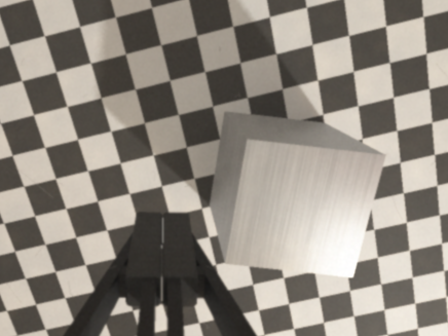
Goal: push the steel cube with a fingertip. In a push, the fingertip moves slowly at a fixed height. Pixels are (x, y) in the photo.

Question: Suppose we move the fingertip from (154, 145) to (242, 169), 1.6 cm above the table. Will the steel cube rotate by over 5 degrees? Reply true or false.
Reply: false
